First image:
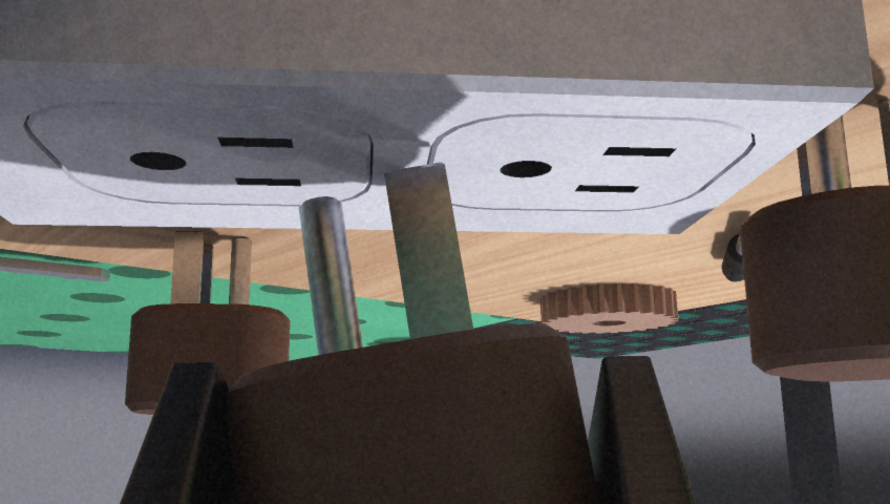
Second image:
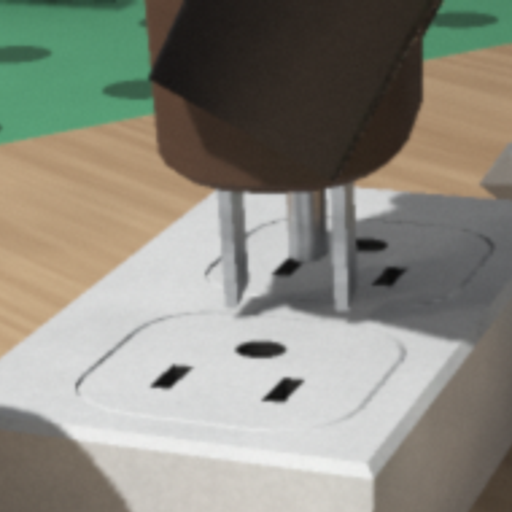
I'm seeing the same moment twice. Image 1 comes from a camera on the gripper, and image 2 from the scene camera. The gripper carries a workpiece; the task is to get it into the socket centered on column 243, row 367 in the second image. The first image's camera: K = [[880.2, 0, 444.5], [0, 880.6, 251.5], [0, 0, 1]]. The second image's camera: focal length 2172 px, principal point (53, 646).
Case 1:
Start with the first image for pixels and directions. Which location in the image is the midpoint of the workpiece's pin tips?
(372, 193)
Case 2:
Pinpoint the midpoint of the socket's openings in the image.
(577, 170)
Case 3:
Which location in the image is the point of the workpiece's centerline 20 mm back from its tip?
(400, 373)
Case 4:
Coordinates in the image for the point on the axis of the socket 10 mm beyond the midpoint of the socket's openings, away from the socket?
(581, 257)
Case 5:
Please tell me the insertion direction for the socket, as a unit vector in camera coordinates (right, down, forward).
[-0.01, -0.97, 0.24]
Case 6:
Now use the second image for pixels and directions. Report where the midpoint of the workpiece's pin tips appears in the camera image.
(299, 278)
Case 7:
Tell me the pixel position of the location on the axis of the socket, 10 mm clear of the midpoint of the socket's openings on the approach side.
(243, 278)
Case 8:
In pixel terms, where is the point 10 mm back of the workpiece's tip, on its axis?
(296, 199)
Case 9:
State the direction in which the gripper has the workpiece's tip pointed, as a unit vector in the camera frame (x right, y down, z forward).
[0.11, 0.81, 0.58]
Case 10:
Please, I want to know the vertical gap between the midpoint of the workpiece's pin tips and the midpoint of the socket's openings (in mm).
2.7
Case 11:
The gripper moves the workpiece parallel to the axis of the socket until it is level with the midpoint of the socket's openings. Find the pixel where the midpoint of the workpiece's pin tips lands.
(299, 301)
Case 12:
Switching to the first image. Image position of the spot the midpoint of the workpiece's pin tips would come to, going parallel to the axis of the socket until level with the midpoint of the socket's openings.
(372, 169)
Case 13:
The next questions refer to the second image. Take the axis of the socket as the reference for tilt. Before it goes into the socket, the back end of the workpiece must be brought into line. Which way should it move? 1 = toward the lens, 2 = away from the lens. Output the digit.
2
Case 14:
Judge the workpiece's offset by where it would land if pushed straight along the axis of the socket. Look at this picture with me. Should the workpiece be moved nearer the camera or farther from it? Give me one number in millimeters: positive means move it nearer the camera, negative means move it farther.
+22.0 mm
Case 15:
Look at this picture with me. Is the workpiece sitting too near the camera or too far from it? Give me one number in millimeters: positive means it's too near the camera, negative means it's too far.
-22.0 mm
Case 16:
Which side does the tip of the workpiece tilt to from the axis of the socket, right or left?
right
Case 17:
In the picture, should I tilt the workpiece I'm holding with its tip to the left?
Yes
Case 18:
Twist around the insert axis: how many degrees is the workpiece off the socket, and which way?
7°, counterclockwise
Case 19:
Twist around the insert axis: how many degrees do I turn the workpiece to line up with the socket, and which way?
7°, clockwise
